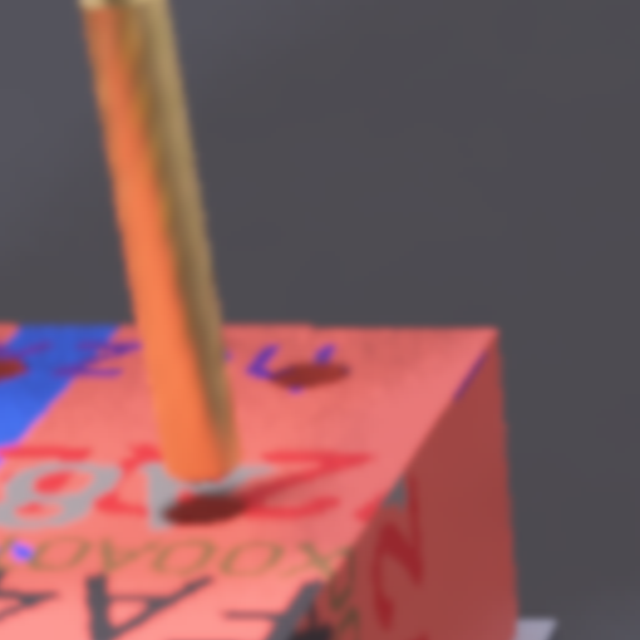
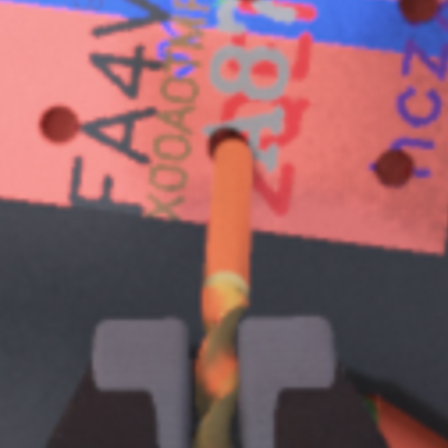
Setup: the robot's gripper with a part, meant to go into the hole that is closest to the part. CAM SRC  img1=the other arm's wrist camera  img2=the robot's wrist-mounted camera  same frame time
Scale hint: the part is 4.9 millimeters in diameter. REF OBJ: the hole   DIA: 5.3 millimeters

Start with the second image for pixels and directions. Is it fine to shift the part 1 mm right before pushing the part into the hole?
Not yet. That move goes the wrong way. Swing the part's tail end 3° right and 3° to the far side, pivoting on its leading end. Move the part 1 mm left. Then slide it straight in.
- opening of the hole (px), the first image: [205, 508]
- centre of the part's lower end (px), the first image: [205, 469]
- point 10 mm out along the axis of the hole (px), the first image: [187, 351]
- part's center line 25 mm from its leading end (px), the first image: [136, 70]
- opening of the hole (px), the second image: [227, 147]
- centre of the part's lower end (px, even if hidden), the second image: [233, 156]
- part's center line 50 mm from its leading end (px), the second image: [217, 434]
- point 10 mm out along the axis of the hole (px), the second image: [229, 189]
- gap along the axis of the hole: 2 mm
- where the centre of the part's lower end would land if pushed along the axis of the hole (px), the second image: [233, 148]
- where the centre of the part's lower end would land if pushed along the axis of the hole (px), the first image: [209, 503]
